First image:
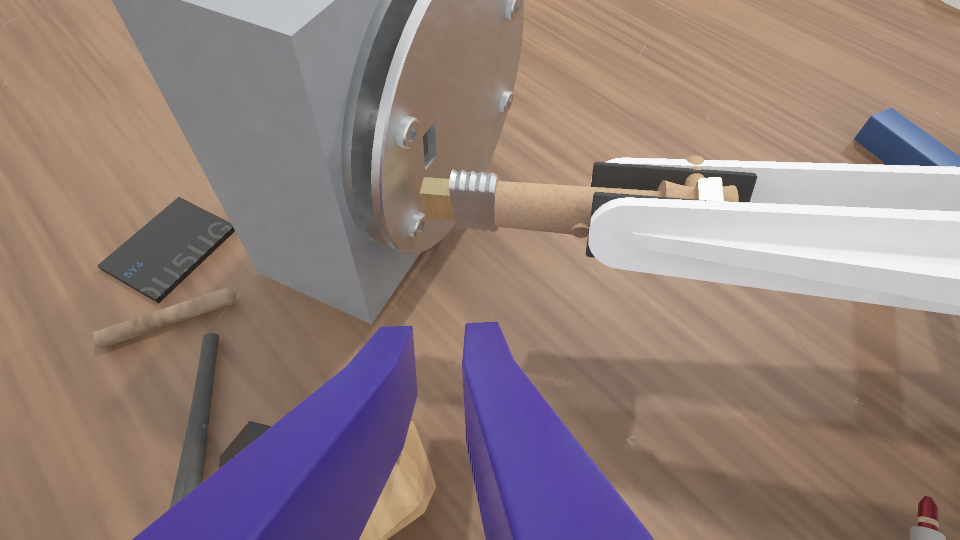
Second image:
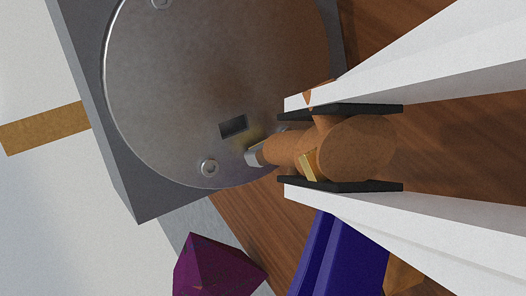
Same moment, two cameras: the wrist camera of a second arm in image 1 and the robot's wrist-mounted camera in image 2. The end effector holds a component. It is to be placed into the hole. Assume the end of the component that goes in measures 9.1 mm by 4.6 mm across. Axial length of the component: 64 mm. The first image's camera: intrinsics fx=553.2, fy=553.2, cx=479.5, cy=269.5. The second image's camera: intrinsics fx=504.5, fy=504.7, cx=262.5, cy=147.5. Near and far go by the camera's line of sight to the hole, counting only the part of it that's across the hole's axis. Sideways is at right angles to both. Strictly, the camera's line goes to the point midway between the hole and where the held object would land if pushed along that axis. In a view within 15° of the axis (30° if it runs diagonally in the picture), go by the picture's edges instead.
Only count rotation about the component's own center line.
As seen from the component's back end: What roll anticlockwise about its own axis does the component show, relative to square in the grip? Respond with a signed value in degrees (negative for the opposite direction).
26
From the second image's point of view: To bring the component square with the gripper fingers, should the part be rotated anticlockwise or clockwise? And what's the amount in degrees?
clockwise, 26°
